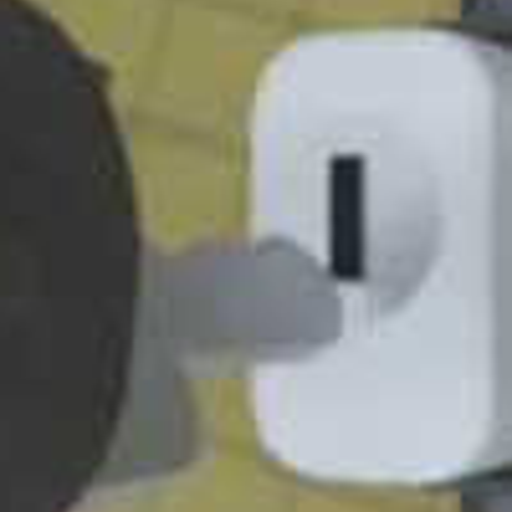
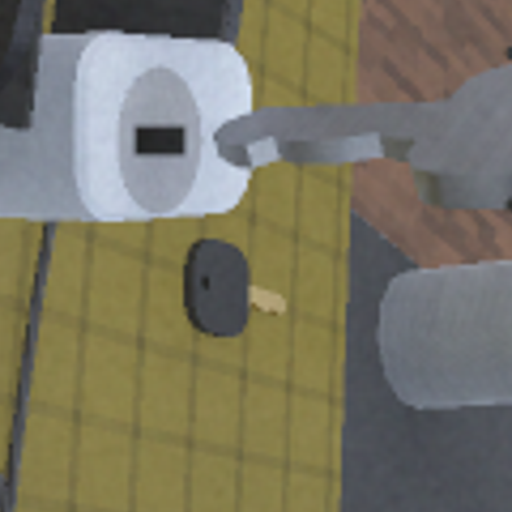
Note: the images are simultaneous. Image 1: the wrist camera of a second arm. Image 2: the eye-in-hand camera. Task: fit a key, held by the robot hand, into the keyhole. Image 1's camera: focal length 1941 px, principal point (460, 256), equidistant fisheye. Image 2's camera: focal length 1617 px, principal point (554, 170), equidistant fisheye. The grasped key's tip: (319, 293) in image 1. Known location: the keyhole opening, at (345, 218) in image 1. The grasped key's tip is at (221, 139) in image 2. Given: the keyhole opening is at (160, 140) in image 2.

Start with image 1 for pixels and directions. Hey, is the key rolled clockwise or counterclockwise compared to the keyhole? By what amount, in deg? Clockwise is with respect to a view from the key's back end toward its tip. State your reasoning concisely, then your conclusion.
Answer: Across its tip, its midline runs from (311, 276) to (327, 310)
Matched to the keyhole, that would run from (319, 274) to (319, 312)
So it's rolled about 28° counterclockwise
=> 28° counterclockwise
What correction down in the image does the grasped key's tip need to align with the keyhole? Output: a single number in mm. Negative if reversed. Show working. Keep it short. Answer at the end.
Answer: Tip at (319, 293), keyhole at (345, 218)
Gap along the axis ≈ 3.8 mm
Pushed straight in, it lands at (347, 292)
Its miss has a component of 73.5 px down in the image
Scale that way ≈ 15.54 px/mm
Offset = 73.5 / 15.54 = 4.7 mm
=> -4.7
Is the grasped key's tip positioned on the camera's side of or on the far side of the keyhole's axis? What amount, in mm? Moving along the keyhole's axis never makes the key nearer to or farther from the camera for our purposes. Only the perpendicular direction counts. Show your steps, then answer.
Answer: Image 1: tip at (319, 293), keyhole at (345, 218)
Image 2: tip at (221, 139), keyhole at (160, 140)
Let g be the gap along the axis, d the offset away from image 1's camera, and s the offset downward in image 1
s ≈ 4.7 mm
In image 1 it looks 1.5 mm out along the axis: 0.46 g + 0.89 d - 0.04 s = 1.5
In image 2 it looks 5.9 mm out along the axis: 0.81 g + 0.01 d + 0.58 s = 5.9
Solving: g = 3.9 mm, d = -0.1 mm
=> 0.1 mm to the camera's side
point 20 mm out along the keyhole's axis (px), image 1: (180, 212)
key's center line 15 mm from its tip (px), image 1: (199, 297)
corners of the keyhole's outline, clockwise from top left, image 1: (326, 155), (365, 154), (365, 283), (326, 282)
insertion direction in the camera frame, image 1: [0.41, 0.00, 0.91]
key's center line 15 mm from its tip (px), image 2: (358, 135)
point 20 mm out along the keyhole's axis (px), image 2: (344, 142)
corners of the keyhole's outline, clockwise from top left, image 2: (134, 125), (185, 126), (185, 154), (134, 156)
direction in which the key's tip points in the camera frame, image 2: [-0.93, 0.01, 0.37]
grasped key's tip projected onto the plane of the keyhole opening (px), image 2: (188, 138)
